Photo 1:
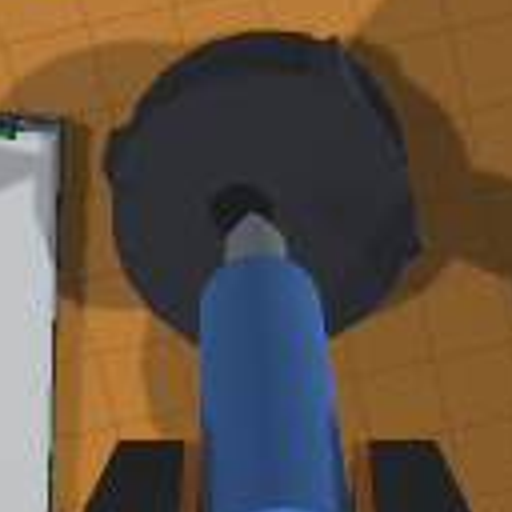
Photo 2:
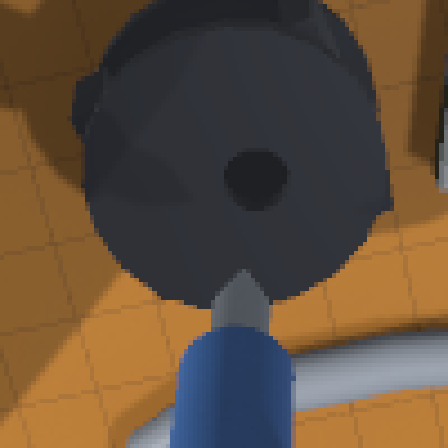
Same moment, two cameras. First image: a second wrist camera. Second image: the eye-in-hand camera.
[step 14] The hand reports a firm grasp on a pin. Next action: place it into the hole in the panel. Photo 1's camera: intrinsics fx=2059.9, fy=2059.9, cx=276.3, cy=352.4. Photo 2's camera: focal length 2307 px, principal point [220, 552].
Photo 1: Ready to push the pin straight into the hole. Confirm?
Not yet. Swing the pin's rear end 2.2° to the left, pivoting on its tip. Move the pin 1.0 mm to the left and 4.1 mm further from the camera. Then slide it straight in.
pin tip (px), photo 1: [252, 216]
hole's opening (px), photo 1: [240, 214]
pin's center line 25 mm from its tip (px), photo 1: [262, 339]
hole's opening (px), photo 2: [256, 180]
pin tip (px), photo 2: [243, 273]
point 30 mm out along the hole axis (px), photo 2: [261, 327]
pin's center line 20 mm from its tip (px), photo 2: [236, 379]
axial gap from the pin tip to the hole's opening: 11.0 mm
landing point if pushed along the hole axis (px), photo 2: [242, 222]
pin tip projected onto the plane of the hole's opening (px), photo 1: [254, 172]

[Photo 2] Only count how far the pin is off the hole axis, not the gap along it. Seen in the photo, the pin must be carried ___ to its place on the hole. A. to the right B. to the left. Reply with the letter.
A

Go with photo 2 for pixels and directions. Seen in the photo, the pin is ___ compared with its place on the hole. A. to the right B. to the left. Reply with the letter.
B

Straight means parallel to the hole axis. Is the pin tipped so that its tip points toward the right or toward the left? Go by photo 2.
Its tip points toward the right.
